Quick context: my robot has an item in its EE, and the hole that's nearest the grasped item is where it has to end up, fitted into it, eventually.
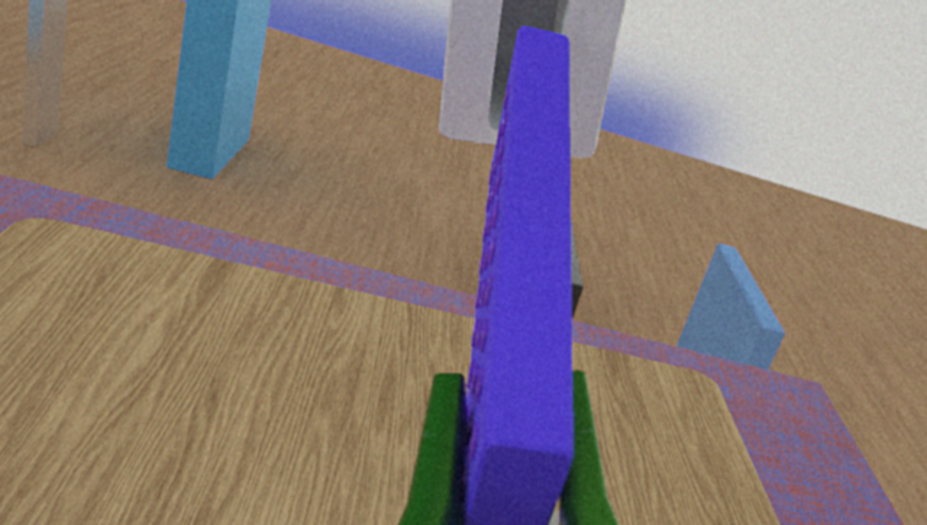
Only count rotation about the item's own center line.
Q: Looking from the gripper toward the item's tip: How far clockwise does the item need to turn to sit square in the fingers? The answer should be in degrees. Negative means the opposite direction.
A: -12
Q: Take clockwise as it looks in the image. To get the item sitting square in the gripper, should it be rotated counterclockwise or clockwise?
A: Counterclockwise
